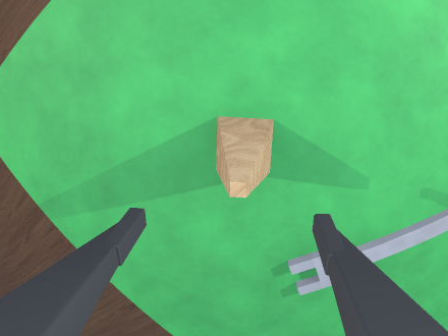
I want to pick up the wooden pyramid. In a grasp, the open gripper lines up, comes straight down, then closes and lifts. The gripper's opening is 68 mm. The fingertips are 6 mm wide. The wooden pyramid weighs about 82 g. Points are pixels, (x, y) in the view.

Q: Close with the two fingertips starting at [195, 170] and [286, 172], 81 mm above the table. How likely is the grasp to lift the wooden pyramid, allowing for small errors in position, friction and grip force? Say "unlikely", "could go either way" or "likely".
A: likely
